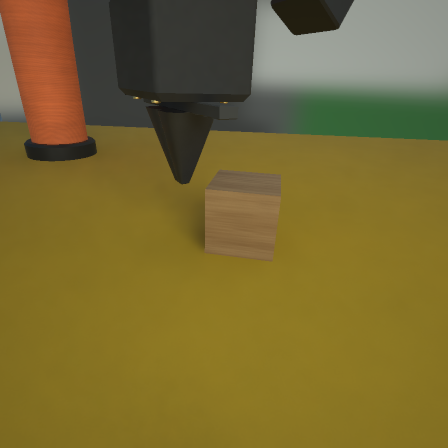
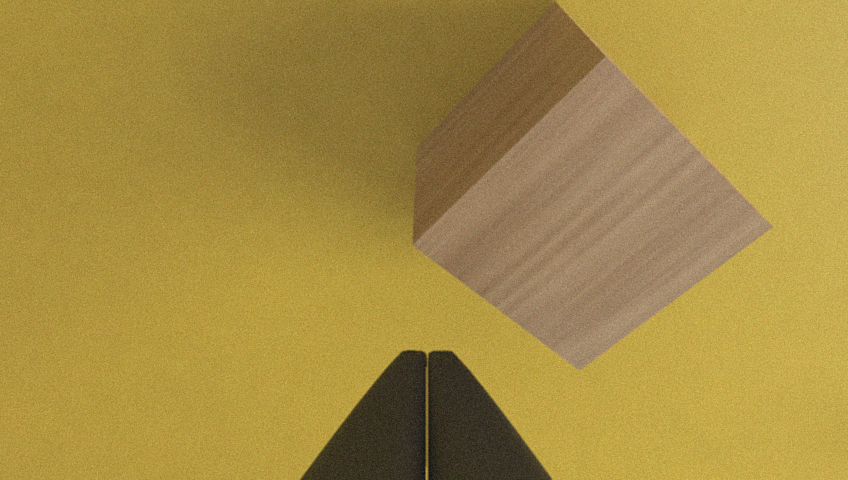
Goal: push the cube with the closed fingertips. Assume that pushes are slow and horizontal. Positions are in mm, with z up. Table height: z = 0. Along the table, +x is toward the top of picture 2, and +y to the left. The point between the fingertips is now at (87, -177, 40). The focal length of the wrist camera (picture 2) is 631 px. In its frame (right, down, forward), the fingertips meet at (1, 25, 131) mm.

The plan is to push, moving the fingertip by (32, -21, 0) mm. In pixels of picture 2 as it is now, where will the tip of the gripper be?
(541, 226)

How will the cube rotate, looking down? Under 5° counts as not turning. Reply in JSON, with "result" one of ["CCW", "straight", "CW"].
{"result": "CW"}

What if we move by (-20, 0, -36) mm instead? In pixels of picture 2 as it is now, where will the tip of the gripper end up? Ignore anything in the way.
(427, 327)

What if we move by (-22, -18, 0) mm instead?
(508, 435)

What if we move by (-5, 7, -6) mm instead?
(397, 357)
